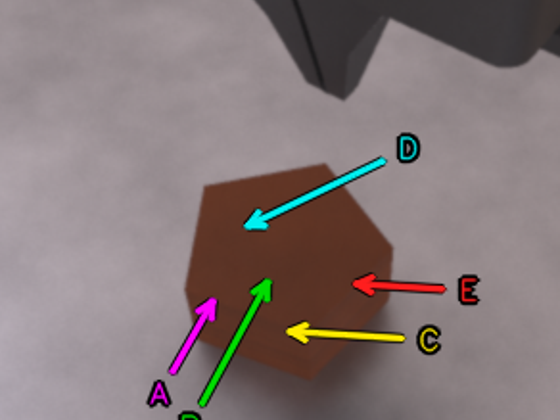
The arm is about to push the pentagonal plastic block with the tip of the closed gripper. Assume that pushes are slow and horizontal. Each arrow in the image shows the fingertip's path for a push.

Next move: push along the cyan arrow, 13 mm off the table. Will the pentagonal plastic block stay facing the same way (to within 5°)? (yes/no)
no
